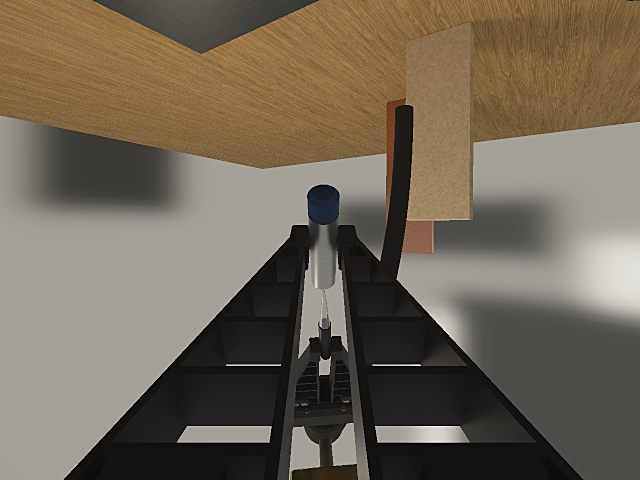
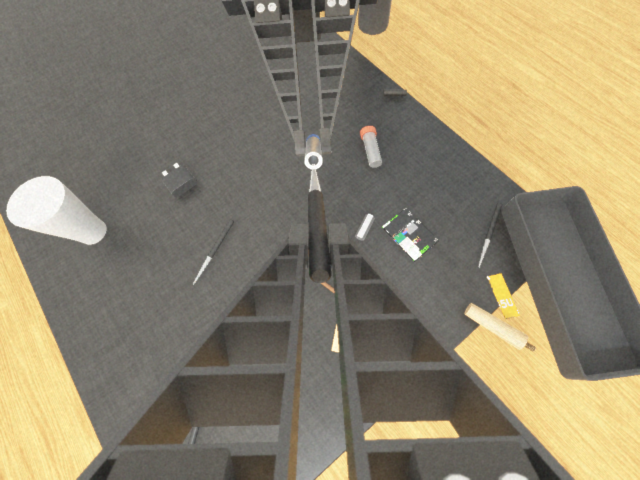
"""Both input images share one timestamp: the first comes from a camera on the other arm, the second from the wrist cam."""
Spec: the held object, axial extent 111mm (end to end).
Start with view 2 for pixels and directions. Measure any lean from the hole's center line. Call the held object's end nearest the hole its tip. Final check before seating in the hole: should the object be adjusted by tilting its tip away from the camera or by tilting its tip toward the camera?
It should be adjusted by tilting its tip 4° away from the camera.
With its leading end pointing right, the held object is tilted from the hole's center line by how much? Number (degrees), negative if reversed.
-1
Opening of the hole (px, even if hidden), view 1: (323, 278)
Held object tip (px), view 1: (323, 290)
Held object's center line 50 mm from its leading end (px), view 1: (324, 326)
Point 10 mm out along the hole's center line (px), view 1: (323, 289)
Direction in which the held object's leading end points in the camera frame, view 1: [-0.02, -0.60, -0.80]
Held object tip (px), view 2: (313, 164)
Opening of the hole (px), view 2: (313, 160)
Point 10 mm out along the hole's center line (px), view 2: (313, 165)
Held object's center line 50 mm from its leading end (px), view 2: (315, 199)
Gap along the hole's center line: 11 mm
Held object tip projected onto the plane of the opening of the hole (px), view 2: (313, 160)
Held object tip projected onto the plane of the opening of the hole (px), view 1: (323, 279)
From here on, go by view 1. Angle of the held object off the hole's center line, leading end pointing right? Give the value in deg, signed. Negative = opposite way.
-1
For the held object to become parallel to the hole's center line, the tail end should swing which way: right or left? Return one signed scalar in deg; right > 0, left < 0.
-1
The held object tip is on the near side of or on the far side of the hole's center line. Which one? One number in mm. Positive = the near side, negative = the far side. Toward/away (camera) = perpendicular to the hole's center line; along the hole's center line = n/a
0
